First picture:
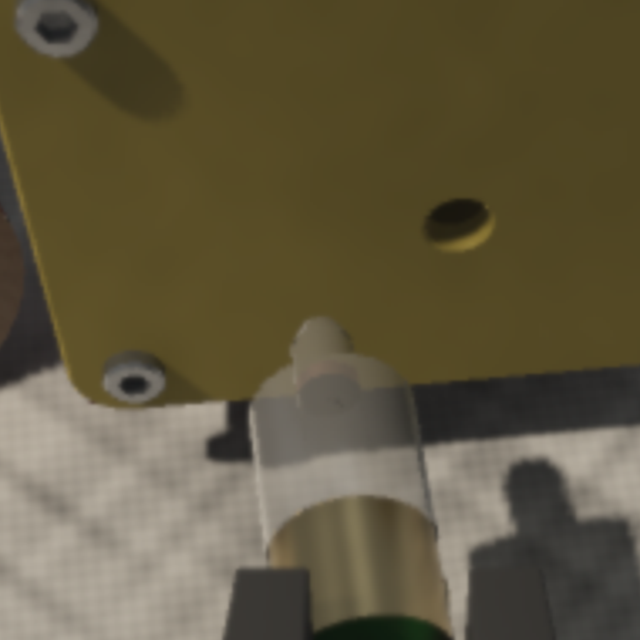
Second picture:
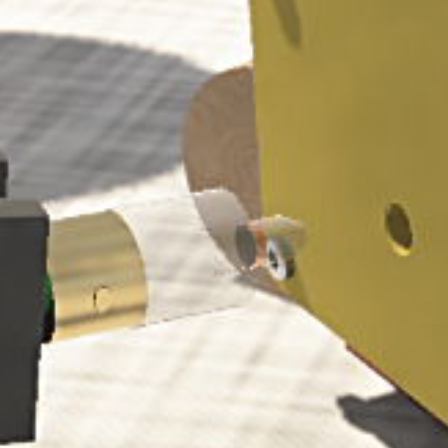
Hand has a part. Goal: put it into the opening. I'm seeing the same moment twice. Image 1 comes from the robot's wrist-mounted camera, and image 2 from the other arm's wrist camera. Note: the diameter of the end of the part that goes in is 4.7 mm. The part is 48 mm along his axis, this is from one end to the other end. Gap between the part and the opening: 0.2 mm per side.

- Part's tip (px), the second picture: (299, 235)
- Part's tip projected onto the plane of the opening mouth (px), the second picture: (345, 223)
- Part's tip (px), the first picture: (319, 329)
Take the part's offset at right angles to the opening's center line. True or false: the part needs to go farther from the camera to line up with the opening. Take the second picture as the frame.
False
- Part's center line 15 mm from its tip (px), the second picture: (171, 259)
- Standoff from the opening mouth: 5.6 mm
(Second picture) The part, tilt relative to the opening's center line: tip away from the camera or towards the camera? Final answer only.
Away
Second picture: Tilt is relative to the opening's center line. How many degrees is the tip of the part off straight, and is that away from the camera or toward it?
3°, away from the camera
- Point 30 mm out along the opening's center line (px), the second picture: (125, 296)
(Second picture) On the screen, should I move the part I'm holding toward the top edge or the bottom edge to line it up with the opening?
bottom
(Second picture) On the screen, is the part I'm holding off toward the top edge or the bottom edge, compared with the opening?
top
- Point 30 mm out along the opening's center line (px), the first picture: (514, 564)
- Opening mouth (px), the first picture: (458, 225)
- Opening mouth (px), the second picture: (398, 228)
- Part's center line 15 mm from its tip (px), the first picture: (343, 486)
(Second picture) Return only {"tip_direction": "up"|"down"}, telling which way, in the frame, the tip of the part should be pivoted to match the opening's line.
{"tip_direction": "up"}
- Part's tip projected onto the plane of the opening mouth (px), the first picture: (312, 272)
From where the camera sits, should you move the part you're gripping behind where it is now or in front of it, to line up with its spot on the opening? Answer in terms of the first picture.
In front
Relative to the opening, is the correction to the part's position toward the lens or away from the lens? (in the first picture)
Toward the lens
